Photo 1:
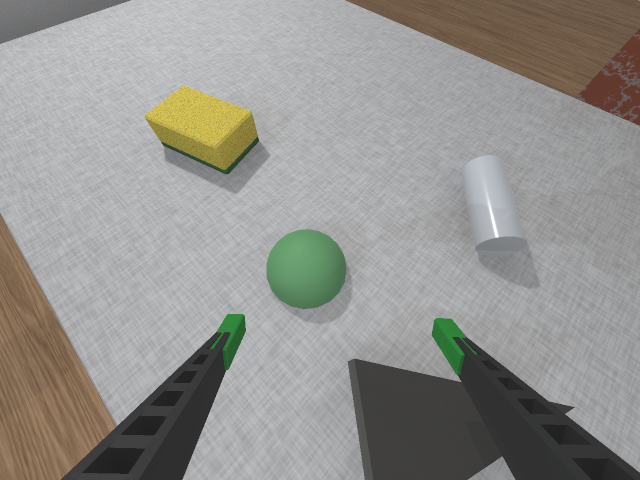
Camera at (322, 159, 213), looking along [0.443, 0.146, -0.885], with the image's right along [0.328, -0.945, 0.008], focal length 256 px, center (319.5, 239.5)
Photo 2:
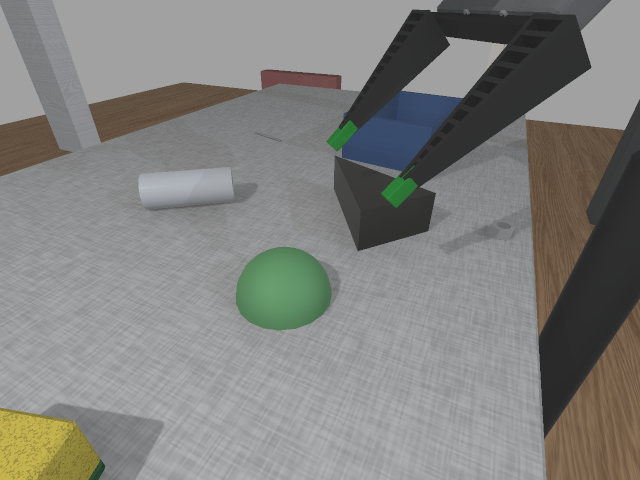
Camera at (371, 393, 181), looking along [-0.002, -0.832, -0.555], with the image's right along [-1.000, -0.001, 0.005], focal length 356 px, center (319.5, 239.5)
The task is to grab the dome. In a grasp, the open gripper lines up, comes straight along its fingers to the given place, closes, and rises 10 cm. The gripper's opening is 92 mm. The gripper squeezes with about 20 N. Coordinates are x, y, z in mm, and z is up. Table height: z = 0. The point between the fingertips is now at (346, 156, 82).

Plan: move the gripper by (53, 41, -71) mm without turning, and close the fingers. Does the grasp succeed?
Yes

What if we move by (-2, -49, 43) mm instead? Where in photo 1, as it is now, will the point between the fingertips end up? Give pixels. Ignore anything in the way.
(497, 359)

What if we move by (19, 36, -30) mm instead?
(291, 285)
